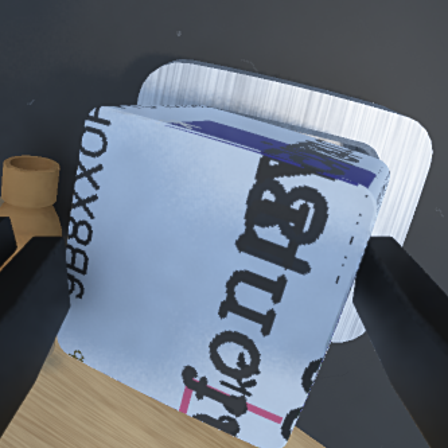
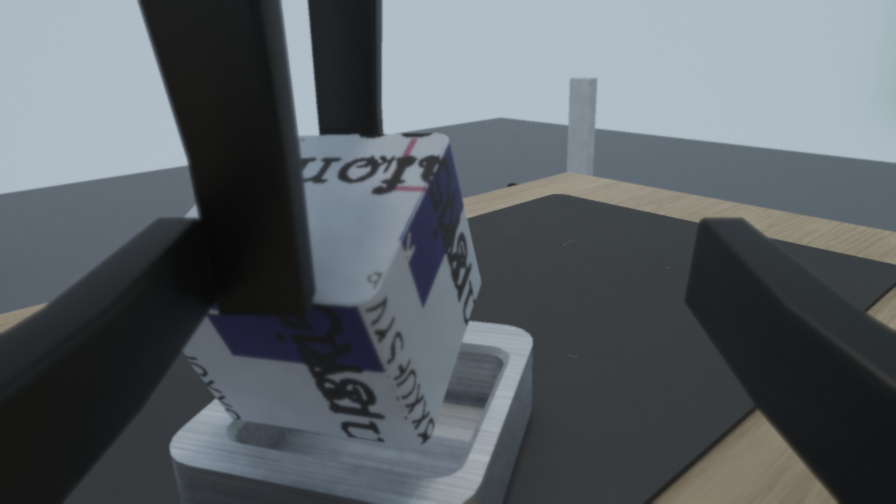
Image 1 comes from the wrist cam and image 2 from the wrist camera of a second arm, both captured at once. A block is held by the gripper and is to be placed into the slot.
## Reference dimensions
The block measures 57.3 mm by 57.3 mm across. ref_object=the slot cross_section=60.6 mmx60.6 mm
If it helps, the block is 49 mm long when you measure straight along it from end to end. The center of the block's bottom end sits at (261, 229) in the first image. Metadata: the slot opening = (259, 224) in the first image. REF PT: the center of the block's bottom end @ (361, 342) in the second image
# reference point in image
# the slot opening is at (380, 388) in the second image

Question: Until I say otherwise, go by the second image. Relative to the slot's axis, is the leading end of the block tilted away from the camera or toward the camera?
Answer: Away
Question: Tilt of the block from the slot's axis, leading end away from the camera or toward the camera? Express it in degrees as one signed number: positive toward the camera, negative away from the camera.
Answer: -20
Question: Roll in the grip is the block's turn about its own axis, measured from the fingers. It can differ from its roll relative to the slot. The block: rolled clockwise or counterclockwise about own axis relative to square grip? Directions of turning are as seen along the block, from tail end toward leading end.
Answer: Clockwise
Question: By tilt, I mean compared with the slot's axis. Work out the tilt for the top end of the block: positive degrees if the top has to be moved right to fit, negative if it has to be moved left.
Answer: +13°
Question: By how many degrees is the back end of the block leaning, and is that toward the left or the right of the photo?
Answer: 13°, toward the left.
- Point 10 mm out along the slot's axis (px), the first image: (262, 237)
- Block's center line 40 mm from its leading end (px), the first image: (204, 272)
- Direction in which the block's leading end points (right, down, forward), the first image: [0.38, -0.27, 0.88]
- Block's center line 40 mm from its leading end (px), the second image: (313, 234)
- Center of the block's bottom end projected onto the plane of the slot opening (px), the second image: (365, 389)
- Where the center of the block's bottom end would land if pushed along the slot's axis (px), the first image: (257, 211)
